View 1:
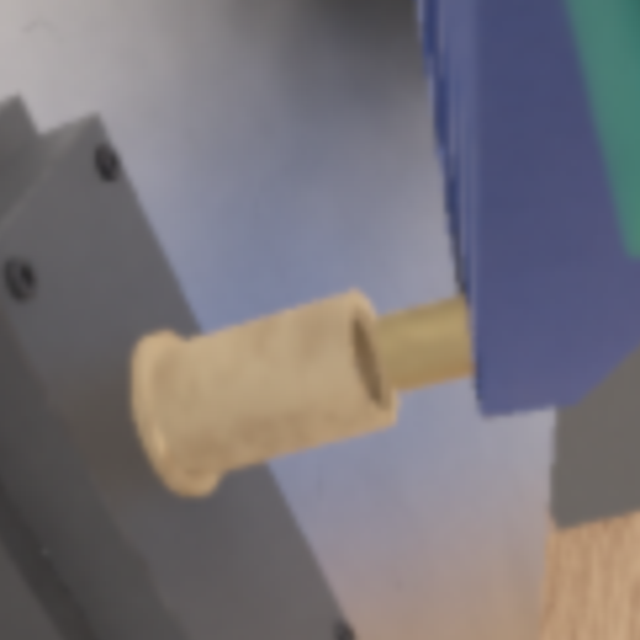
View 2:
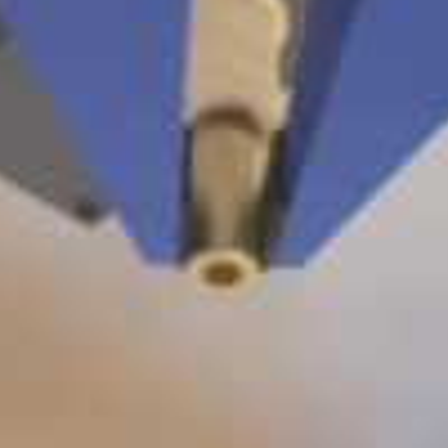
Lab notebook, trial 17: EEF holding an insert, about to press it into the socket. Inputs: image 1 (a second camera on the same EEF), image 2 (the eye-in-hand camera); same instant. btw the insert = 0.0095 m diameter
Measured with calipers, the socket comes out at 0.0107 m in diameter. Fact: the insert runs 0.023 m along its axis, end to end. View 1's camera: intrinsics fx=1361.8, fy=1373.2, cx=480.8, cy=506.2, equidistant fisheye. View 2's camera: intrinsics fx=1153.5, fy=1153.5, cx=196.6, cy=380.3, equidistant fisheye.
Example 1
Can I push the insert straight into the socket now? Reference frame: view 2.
Yes. It's lined up and straight, so slide it straight in.
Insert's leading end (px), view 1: [392, 353]
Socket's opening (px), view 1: [372, 358]
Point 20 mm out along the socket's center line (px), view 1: [533, 314]
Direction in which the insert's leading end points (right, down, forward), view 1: [-0.95, 0.20, 0.24]
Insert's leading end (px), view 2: [225, 150]
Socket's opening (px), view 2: [225, 137]
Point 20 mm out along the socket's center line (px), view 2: [227, 242]
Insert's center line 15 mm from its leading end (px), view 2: [223, 228]
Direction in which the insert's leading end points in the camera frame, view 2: [0.03, -0.84, 0.54]
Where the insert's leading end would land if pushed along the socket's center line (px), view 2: [225, 137]
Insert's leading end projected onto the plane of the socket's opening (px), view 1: [372, 358]
